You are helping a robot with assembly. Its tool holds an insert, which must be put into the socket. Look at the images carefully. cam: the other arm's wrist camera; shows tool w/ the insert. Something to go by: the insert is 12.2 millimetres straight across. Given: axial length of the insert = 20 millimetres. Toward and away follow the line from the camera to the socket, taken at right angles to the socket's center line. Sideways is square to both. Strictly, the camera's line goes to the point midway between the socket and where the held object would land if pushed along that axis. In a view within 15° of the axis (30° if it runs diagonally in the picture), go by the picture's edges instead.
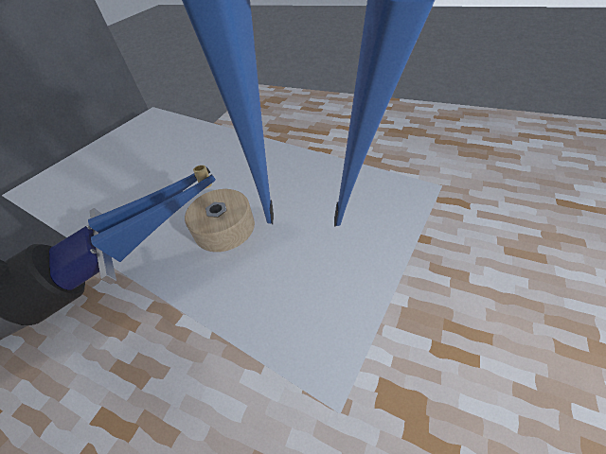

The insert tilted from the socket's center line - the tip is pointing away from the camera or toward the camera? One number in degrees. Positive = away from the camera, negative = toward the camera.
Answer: -5
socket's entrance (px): (215, 208)
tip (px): (206, 185)
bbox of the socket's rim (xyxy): [209, 204, 222, 213]
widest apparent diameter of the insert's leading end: 13 px
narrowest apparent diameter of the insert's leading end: 6 px
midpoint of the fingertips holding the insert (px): (211, 173)
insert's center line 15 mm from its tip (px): (201, 172)
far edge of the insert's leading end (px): (204, 182)
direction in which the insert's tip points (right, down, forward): [0.10, 0.73, 0.68]
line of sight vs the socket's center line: 49°
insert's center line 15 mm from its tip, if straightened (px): (200, 173)
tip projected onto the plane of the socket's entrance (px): (215, 207)
